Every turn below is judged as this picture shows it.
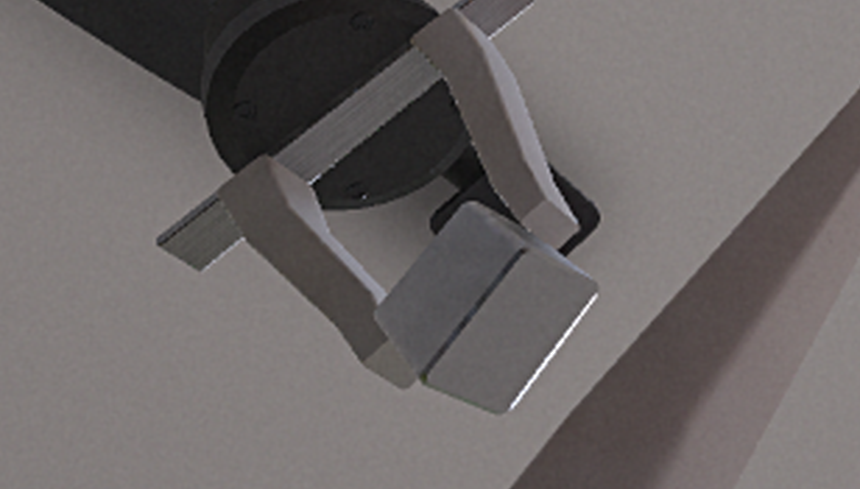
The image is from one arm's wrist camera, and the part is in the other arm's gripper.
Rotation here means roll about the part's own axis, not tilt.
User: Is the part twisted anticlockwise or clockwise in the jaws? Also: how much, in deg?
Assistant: Anticlockwise, 9°

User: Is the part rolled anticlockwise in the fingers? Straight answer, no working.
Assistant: Yes
